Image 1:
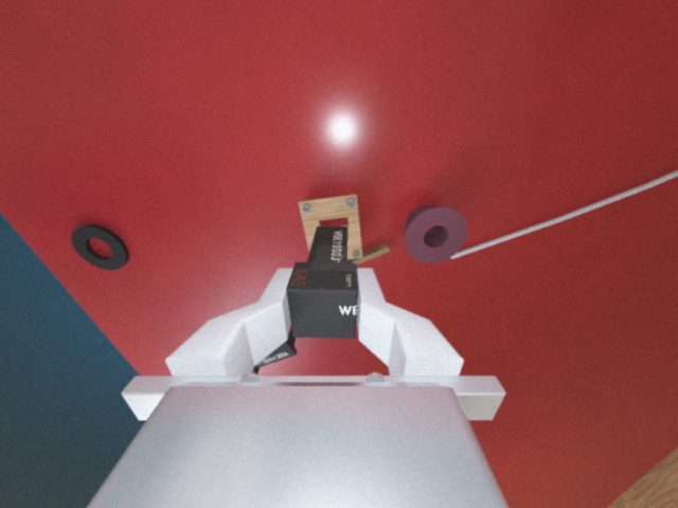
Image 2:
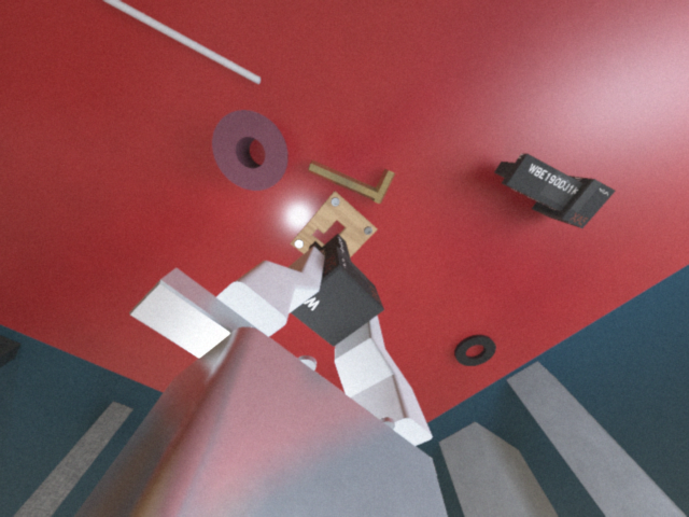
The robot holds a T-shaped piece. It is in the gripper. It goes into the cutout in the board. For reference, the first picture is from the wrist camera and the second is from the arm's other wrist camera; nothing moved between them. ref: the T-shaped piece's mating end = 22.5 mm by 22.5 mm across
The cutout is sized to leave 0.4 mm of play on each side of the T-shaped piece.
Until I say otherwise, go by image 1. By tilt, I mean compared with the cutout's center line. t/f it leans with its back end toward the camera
false

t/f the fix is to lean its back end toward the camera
true

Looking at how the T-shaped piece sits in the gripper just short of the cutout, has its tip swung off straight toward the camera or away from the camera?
Its tip has swung 3.0° toward the camera.

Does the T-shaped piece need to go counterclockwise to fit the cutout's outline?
Yes

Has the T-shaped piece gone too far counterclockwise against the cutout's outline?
No

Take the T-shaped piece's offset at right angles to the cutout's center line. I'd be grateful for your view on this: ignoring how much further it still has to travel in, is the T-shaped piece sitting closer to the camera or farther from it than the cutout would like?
closer

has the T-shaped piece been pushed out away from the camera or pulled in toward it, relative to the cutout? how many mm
pulled in toward the camera, 2 mm

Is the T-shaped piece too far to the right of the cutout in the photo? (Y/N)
N

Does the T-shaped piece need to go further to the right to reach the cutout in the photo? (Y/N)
Y
